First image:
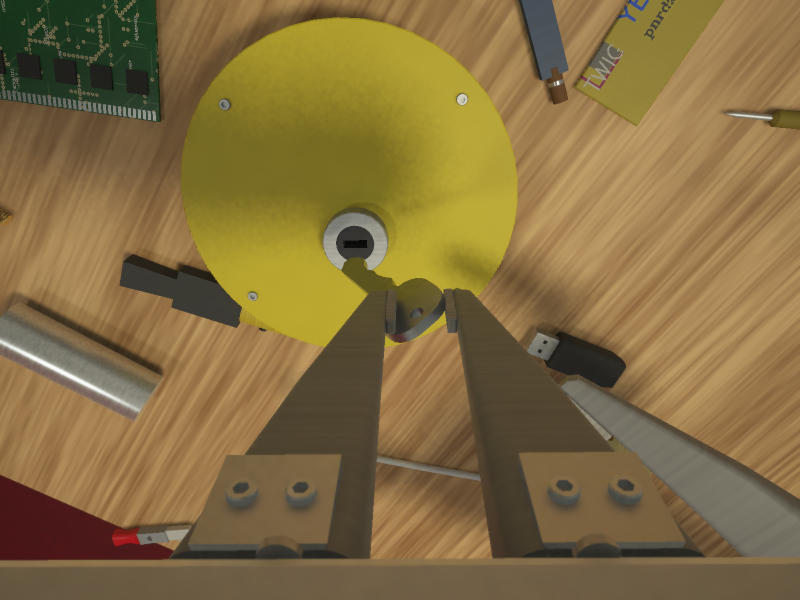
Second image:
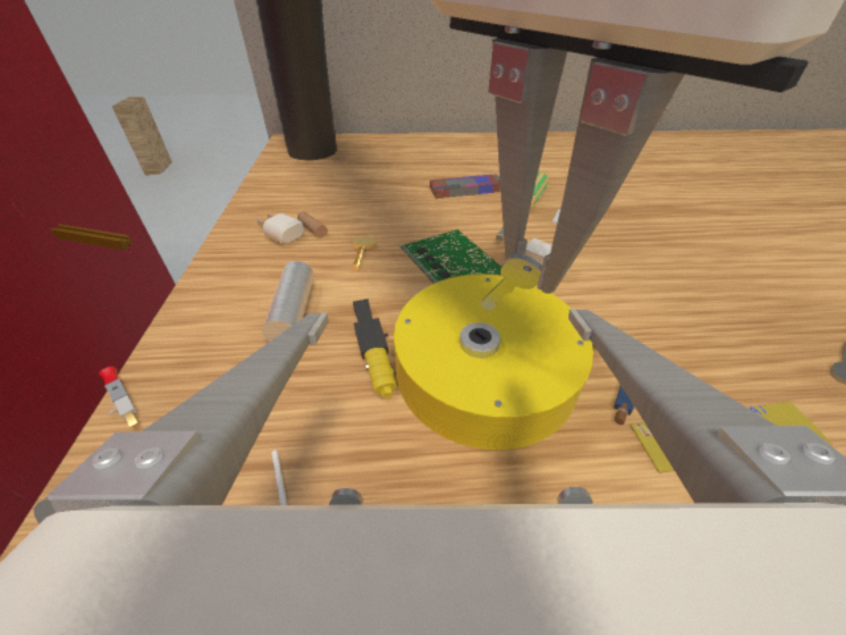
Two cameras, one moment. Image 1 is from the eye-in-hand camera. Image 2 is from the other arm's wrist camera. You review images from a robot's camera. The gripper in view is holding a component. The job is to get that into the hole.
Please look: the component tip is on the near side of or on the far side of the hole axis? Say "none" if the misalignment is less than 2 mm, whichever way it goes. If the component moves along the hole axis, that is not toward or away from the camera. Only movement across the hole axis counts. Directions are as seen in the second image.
none

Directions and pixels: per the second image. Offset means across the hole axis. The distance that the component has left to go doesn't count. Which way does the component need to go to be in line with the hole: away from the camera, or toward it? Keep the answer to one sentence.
It needs to go toward the camera.

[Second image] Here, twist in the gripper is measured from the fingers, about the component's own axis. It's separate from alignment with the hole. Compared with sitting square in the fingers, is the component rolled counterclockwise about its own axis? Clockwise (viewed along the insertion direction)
Yes

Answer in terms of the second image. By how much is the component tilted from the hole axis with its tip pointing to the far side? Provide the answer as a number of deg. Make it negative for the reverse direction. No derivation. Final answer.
20

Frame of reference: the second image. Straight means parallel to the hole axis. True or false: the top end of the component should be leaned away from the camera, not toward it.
True

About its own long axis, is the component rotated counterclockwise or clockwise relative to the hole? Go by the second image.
Counterclockwise

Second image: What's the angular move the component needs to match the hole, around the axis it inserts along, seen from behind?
30 degrees clockwise

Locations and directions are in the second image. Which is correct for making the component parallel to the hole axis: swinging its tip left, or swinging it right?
Right

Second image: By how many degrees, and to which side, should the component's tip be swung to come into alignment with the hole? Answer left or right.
22 degrees, right

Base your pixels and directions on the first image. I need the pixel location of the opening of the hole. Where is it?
(355, 244)

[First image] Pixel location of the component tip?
(349, 262)

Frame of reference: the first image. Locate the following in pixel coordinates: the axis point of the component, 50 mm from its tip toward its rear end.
(424, 321)

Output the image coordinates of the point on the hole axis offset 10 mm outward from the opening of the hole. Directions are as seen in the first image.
(352, 253)

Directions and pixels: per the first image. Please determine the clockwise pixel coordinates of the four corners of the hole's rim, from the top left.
(343, 240), (366, 240), (367, 247), (343, 248)

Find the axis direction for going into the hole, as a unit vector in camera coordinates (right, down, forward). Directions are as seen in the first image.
[0.01, -0.42, 0.91]

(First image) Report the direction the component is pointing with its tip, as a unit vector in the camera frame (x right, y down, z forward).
[-0.47, -0.36, 0.80]

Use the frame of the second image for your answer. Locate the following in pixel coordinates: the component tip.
(485, 306)

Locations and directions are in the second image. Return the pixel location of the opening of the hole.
(480, 336)

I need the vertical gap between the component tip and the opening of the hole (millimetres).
22.9 mm

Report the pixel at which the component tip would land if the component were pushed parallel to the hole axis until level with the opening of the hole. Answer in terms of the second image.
(481, 334)

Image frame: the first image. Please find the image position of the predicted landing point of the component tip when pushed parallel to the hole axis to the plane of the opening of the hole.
(354, 240)

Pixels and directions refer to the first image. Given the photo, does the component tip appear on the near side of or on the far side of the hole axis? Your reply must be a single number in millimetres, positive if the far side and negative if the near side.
-1.3
